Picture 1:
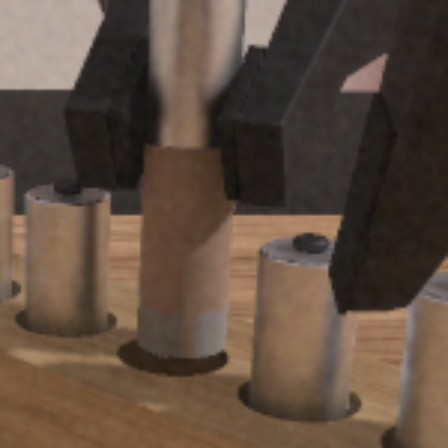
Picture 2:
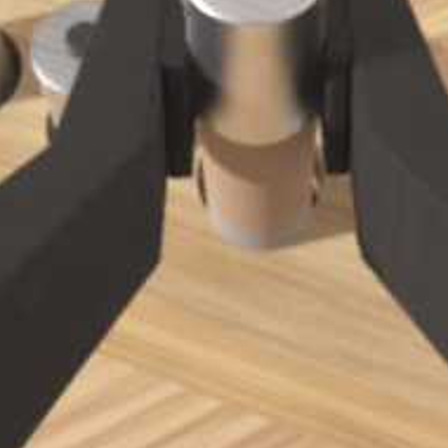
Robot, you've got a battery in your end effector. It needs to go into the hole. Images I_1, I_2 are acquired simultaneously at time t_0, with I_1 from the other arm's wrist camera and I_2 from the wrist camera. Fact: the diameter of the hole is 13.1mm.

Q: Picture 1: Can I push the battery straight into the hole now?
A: No. Move the battery 0.9 mm to the left and 3.0 mm nearer to the camera. Then guide it straight in.
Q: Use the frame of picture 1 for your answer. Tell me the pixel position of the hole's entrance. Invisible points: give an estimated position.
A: [172, 355]
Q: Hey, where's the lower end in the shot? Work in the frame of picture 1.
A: [180, 345]
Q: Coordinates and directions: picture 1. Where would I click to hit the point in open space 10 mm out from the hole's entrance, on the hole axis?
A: [176, 273]
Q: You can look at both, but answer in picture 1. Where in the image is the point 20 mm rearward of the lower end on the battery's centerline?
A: [188, 181]
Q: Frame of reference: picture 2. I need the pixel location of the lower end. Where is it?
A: [259, 203]
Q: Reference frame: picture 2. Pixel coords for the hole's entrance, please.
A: [259, 175]
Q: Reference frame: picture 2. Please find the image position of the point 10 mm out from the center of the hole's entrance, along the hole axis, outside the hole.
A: [258, 133]
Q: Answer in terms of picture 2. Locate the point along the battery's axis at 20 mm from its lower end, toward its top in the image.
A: [257, 114]
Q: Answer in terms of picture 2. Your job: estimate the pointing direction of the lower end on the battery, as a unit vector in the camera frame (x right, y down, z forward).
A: [0.01, 0.50, 0.86]
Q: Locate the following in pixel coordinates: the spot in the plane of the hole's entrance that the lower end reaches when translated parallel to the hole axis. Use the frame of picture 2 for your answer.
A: [259, 204]
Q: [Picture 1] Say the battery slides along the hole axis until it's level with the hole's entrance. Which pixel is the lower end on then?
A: [180, 346]
